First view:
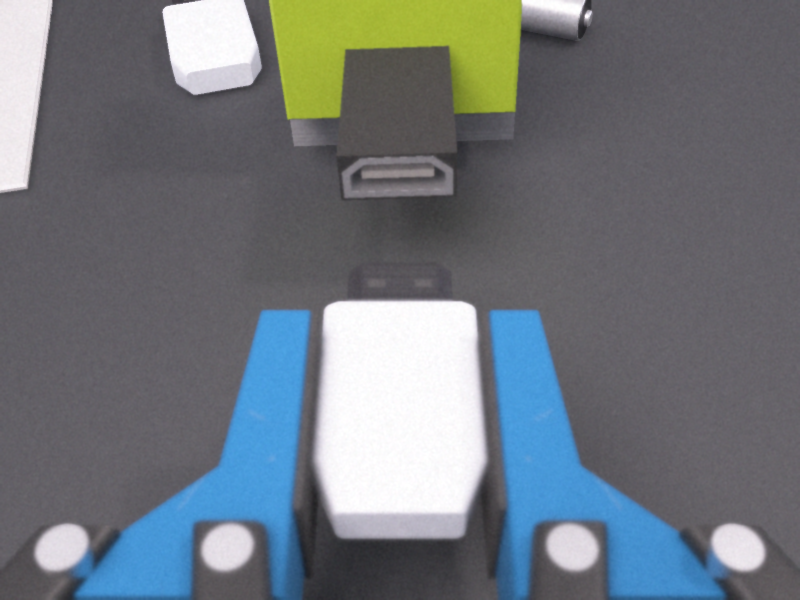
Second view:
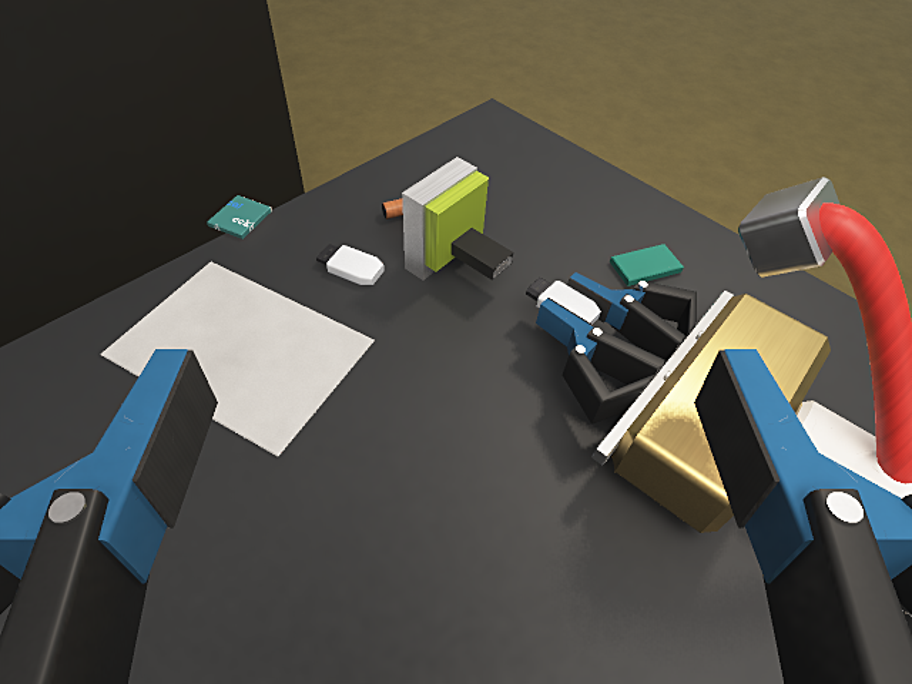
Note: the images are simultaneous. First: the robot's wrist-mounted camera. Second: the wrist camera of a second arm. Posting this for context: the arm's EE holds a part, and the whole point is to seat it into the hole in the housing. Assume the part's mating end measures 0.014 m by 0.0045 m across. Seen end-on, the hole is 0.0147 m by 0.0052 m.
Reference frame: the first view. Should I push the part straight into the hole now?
Not yet. Turn the part 2° counterclockwise, as seen from its back end. Then slide it straight in.
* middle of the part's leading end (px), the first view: (399, 272)
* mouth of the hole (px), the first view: (397, 177)
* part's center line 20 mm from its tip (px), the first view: (399, 388)
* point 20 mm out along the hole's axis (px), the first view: (397, 267)
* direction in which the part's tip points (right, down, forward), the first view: [0.00, -0.72, 0.69]
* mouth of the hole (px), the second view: (502, 266)
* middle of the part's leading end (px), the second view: (533, 284)
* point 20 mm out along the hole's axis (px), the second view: (531, 284)
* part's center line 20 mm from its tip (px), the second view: (563, 303)
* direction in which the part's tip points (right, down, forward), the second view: [-0.76, -0.53, 0.38]
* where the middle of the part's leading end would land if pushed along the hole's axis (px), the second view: (503, 266)
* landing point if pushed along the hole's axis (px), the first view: (399, 177)
